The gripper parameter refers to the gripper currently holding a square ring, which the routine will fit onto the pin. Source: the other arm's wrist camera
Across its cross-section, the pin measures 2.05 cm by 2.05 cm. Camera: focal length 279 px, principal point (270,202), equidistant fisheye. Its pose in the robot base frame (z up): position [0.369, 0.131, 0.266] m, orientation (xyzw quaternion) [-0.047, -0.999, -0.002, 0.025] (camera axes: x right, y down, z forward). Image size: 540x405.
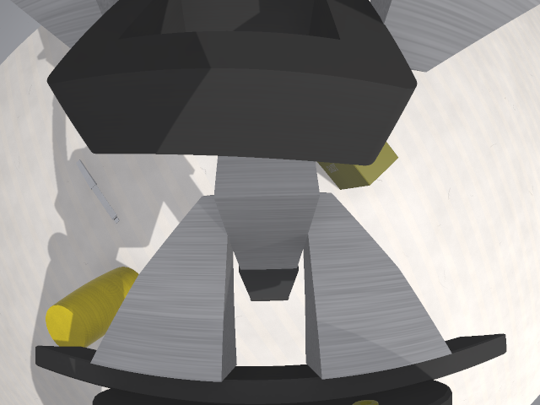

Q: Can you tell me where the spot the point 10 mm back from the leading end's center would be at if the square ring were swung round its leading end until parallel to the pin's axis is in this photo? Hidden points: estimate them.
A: (233,5)
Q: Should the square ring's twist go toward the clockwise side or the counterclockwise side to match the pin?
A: counterclockwise
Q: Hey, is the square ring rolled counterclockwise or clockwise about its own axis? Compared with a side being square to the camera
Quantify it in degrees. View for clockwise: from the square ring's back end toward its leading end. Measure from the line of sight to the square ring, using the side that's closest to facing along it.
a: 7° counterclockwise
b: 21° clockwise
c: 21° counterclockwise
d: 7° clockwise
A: d
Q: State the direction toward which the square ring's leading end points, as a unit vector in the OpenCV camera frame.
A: [-0.05, 0.47, 0.88]
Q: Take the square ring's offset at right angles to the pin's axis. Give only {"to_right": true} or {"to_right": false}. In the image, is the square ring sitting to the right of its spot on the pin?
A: {"to_right": false}
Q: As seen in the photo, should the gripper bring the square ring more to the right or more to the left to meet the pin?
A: It should bring it more to the right.
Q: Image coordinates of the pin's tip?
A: (265,154)
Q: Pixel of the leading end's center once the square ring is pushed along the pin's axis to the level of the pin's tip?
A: (248,155)
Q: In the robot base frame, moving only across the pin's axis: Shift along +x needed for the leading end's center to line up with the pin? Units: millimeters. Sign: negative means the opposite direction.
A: -3.8
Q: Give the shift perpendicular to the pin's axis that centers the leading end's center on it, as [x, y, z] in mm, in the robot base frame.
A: [-3.8, 0.1, 0.1]
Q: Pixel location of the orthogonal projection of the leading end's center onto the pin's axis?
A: (263,63)
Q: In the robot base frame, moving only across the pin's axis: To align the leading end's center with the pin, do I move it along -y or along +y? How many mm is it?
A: 0.1 mm +y
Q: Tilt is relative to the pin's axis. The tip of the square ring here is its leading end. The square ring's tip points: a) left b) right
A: a
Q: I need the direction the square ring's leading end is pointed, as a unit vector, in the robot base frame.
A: [0.05, 0.46, -0.88]
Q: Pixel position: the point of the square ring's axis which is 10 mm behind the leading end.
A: (237,5)
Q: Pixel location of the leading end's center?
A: (238,65)
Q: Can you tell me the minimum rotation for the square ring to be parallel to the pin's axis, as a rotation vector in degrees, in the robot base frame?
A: [1, 3, 1]
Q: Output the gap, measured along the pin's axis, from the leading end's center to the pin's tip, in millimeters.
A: 22.3
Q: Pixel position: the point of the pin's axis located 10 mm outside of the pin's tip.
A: (265,120)
